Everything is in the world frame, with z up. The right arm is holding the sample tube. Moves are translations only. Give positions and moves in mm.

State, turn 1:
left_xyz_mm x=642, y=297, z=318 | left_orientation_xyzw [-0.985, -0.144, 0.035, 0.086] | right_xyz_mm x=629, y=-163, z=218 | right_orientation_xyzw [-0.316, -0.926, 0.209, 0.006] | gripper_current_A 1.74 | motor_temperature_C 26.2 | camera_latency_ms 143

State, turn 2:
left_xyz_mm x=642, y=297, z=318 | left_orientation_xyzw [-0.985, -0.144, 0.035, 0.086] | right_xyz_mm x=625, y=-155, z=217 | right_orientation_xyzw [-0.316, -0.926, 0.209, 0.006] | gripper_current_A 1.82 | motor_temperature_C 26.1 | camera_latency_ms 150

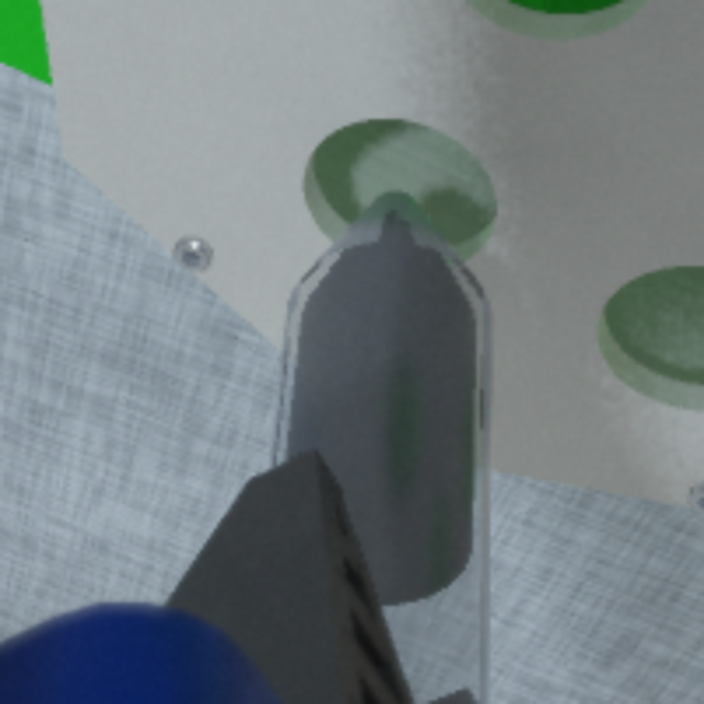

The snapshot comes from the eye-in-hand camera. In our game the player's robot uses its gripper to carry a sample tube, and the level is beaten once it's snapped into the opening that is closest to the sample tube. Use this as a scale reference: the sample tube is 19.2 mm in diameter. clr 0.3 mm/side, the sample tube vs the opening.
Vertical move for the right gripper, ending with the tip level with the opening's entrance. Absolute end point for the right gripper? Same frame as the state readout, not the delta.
x=625, y=-155, z=215
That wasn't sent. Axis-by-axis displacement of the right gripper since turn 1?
x=-4, y=8, z=-1
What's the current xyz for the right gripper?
x=625, y=-155, z=217
